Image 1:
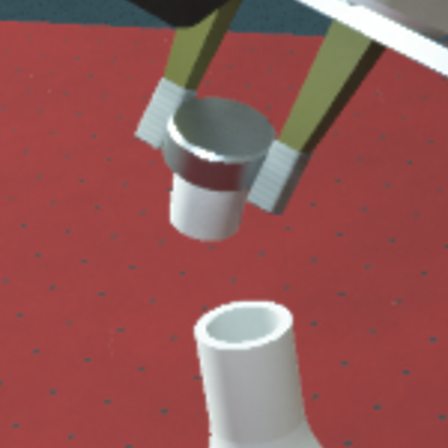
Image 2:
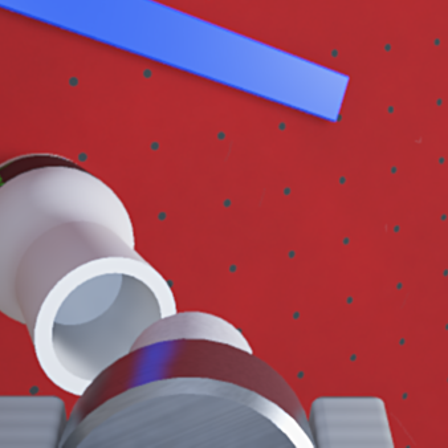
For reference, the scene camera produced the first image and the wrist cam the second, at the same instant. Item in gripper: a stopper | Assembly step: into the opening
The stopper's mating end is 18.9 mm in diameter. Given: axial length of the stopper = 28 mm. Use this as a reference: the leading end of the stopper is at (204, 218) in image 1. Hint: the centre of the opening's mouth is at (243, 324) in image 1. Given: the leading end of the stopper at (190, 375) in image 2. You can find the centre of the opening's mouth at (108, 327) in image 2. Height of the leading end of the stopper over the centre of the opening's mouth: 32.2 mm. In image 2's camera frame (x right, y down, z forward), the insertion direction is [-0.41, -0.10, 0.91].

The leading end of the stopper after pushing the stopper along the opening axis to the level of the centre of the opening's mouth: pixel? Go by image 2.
(125, 296)
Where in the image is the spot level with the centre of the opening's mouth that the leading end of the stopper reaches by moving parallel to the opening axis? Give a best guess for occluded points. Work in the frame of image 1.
(222, 331)
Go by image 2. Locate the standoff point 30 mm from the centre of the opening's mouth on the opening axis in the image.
(162, 409)
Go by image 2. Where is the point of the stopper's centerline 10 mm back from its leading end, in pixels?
(189, 415)
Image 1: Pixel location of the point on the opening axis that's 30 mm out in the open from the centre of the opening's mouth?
(227, 219)
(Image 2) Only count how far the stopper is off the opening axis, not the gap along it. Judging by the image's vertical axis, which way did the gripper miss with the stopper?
Up
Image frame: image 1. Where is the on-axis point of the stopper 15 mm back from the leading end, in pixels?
(214, 170)
